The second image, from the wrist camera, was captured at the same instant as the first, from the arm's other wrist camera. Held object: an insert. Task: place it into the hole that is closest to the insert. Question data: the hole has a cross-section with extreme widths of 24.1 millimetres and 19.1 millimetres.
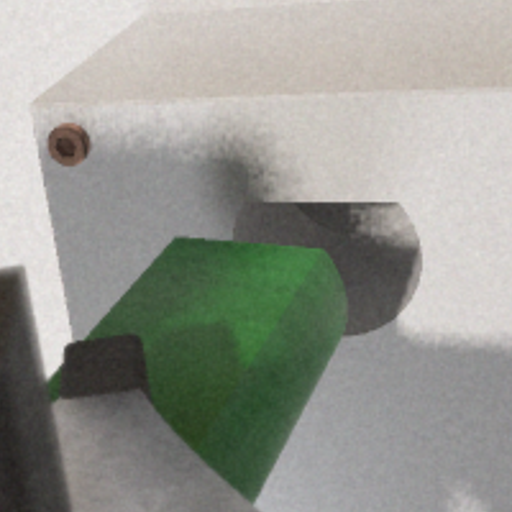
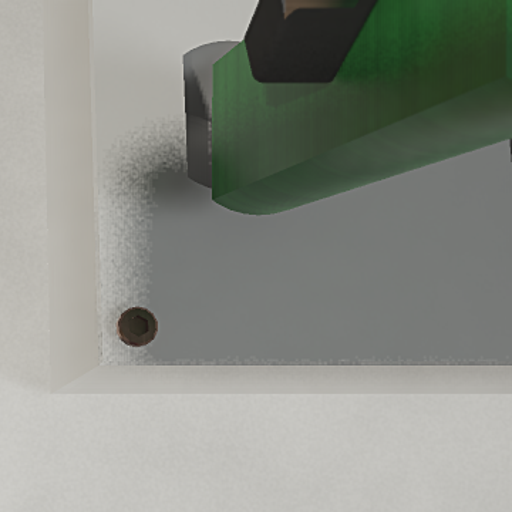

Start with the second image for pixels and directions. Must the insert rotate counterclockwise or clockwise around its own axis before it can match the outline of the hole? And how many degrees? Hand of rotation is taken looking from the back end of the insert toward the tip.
0°

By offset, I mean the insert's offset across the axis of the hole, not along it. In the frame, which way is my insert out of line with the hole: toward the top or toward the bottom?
bottom

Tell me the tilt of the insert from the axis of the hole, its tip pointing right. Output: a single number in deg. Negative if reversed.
-2

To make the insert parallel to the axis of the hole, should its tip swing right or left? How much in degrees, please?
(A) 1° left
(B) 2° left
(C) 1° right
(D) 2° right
D

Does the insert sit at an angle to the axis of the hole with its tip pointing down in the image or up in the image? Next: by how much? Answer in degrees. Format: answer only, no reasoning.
8° up

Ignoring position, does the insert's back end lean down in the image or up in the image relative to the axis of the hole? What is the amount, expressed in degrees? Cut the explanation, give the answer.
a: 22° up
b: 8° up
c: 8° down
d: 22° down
c
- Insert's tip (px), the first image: [253, 290]
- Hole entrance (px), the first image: [324, 253]
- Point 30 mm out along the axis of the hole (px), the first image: [274, 388]
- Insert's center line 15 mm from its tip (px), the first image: [204, 362]
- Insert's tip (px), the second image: [258, 132]
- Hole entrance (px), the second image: [232, 115]
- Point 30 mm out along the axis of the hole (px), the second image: [315, 21]
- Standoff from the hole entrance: 10.5 mm
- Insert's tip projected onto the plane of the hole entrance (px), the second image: [233, 158]
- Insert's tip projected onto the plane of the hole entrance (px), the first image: [272, 251]

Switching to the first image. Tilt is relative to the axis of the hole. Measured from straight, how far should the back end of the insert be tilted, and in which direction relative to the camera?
6°, toward the camera

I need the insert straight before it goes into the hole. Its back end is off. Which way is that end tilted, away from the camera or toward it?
Away from the camera.
